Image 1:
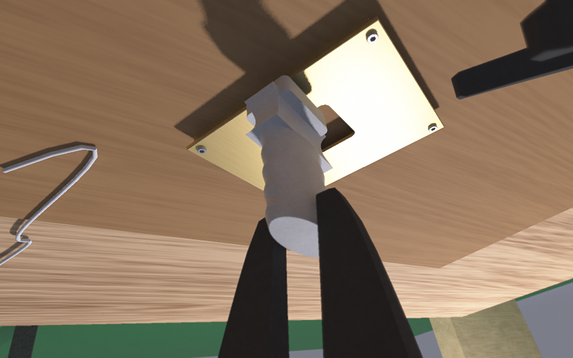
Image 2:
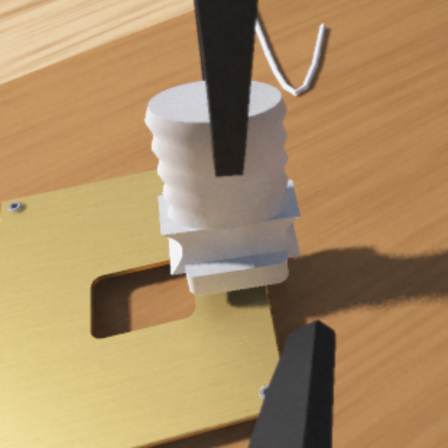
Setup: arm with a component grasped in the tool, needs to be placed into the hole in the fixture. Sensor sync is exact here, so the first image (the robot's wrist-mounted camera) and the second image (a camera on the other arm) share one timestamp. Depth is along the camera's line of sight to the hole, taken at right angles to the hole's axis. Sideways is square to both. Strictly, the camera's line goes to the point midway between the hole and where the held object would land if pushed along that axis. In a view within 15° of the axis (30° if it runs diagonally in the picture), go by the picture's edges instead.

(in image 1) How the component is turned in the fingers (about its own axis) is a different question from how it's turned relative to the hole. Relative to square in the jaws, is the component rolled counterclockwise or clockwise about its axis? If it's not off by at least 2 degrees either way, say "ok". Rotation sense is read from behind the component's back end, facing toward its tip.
ok
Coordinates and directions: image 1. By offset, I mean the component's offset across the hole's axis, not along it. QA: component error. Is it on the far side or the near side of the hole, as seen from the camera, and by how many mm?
Near side, 29.0 mm
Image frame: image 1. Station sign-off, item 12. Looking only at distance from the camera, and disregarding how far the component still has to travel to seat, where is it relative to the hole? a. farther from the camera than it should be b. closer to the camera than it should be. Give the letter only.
b
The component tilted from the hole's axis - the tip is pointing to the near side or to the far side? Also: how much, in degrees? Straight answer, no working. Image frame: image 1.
7.4 degrees to the far side
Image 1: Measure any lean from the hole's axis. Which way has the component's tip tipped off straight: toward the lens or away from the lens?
Away from the lens, by 7.4°.
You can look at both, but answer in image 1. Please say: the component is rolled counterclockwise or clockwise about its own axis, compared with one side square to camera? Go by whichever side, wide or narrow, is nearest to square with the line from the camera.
counterclockwise
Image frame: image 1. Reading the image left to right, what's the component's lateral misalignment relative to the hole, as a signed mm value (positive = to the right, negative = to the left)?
-14.6 mm
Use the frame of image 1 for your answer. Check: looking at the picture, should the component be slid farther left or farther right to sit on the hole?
Farther right
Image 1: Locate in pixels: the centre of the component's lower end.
[285, 108]
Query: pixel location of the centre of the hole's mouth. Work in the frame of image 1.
[321, 130]
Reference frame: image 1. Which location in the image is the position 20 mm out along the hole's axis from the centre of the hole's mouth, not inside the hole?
[329, 161]
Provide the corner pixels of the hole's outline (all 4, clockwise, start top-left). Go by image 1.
[283, 127], [325, 102], [357, 133], [318, 154]
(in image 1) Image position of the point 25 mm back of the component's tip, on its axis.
[291, 146]
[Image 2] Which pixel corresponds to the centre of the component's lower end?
[236, 261]
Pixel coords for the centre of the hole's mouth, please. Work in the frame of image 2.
[142, 296]
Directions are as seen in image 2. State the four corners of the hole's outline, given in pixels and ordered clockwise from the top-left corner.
[90, 277], [189, 255], [196, 315], [90, 341]
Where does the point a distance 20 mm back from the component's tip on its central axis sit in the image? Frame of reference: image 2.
[231, 223]
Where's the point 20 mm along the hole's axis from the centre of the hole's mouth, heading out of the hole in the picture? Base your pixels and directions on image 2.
[121, 260]
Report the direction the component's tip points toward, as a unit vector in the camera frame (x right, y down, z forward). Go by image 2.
[-0.11, 0.62, 0.77]
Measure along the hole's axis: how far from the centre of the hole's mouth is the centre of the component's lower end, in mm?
5.7 mm
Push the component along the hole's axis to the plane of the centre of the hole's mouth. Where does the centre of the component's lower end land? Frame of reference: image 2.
[240, 271]
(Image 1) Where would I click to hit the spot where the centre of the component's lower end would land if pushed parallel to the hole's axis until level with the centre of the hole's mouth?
[284, 99]
